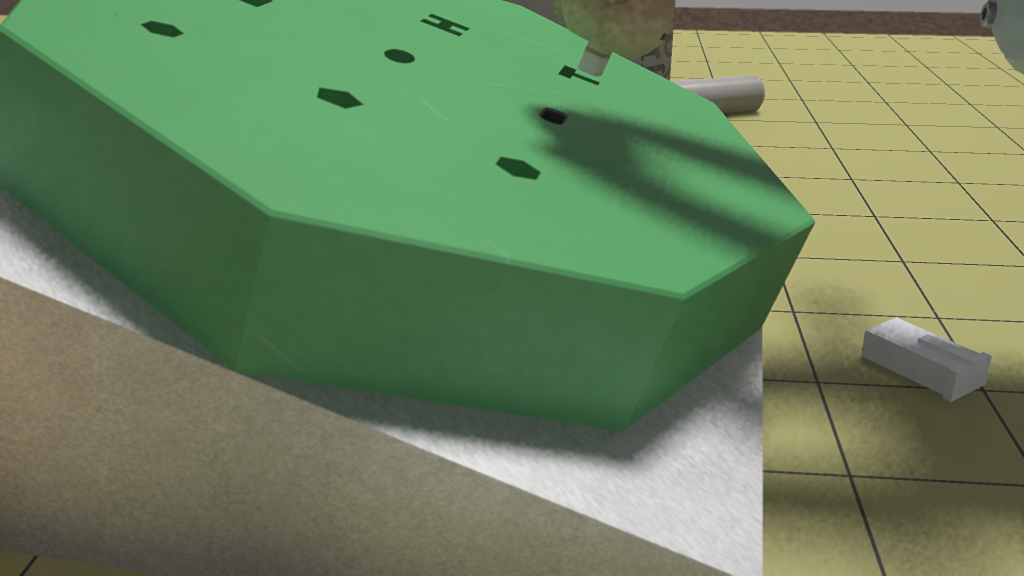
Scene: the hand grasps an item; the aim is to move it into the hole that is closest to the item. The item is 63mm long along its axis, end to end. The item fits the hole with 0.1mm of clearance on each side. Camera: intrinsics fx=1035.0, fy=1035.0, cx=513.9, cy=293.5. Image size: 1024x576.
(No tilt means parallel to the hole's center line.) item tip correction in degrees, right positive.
4
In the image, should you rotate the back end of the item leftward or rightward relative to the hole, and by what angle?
Leftward, 4°
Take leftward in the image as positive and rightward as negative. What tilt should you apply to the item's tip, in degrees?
-4°
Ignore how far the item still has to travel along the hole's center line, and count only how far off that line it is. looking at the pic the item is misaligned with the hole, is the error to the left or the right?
to the right
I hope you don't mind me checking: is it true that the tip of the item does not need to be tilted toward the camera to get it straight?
Yes
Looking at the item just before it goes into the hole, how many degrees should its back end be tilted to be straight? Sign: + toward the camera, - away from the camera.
+9°
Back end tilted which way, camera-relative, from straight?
Away from the camera.
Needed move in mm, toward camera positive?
2.0 mm
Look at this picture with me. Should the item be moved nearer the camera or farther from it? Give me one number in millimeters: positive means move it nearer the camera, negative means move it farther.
+2.0 mm
